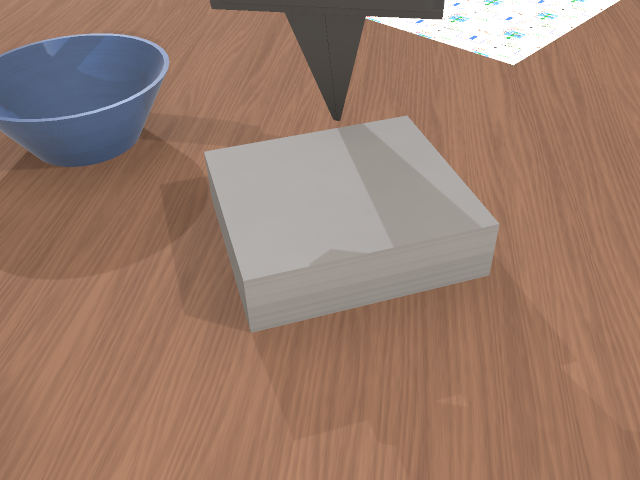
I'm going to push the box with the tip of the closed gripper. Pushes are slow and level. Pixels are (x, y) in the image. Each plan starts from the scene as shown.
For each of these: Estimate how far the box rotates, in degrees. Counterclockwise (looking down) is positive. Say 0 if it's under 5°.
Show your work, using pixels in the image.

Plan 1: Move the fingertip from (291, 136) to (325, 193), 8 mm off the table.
Center of mass: (339, 210)
Looking along the push, its line passes 2 mm left of the center of mass.
That leaves almost no lever to turn it.
Answer: 0

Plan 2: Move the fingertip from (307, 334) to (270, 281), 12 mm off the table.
Center of mass: (339, 210)
Looking along the push, its line passes 56 mm left of the center of mass.
Pushing on the left turns it clockwise.
Answer: -12
